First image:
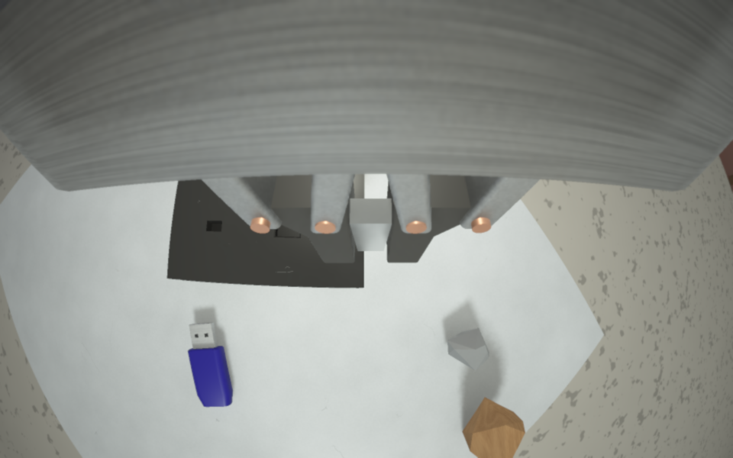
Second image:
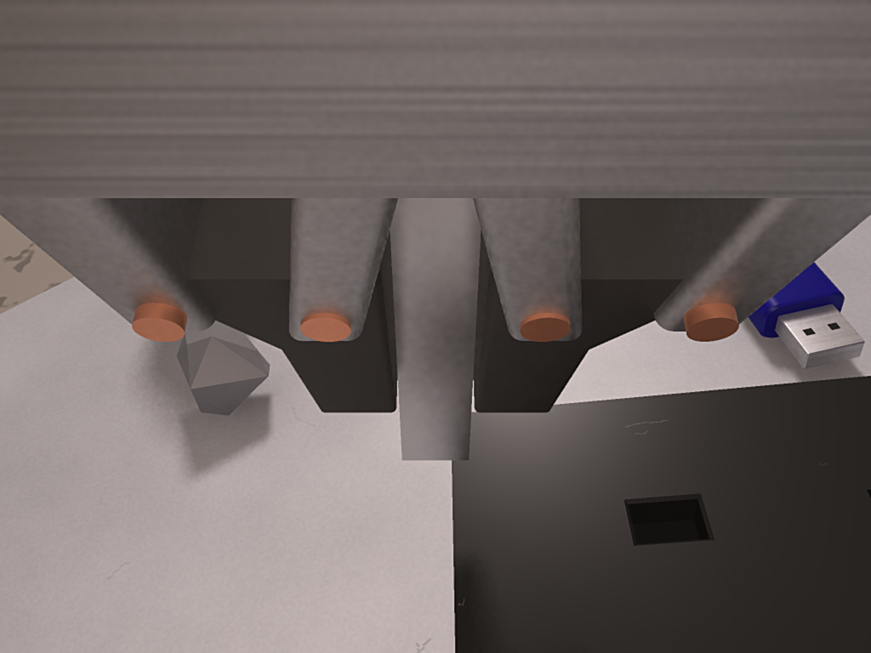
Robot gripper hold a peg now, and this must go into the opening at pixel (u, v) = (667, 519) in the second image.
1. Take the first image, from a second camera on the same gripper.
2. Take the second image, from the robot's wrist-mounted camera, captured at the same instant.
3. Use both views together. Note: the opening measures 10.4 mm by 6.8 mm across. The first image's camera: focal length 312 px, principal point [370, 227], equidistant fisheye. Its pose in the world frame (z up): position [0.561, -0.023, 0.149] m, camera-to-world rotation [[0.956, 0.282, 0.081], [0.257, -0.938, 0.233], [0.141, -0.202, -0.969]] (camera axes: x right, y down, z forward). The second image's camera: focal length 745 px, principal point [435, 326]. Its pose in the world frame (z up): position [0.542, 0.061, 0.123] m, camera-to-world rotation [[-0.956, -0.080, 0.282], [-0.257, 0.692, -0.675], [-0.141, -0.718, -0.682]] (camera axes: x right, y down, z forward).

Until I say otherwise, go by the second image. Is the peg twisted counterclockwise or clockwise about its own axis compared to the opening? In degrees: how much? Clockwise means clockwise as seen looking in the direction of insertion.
0.0 deg
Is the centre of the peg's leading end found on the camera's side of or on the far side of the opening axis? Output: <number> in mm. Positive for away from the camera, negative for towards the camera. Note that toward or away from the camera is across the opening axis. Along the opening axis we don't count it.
5.3
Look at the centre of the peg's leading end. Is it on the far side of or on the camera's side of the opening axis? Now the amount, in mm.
5.3 mm to the far side
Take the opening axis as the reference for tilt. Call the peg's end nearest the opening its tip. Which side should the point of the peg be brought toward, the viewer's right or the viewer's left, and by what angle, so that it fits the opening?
The viewer's right, 8.2°
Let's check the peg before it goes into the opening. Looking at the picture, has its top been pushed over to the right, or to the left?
Right
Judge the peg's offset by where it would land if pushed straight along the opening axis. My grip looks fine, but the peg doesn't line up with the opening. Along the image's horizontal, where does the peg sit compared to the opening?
To the left of it.
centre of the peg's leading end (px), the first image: [370, 243]
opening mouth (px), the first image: [287, 228]
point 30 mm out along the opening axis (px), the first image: [276, 209]
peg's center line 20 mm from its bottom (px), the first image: [370, 232]
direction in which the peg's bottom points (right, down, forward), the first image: [0.00, 0.21, 0.98]
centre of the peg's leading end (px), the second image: [435, 443]
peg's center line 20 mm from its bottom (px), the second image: [435, 348]
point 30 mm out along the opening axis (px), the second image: [685, 385]
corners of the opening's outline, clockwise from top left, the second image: [628, 502], [698, 496], [709, 536], [636, 542]
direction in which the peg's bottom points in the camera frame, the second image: [0.00, 0.72, 0.70]
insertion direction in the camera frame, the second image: [0.14, 0.72, 0.68]
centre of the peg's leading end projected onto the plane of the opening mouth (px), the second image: [447, 494]
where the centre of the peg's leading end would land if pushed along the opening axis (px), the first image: [366, 247]
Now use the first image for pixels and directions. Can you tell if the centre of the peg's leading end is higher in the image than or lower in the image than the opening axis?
lower
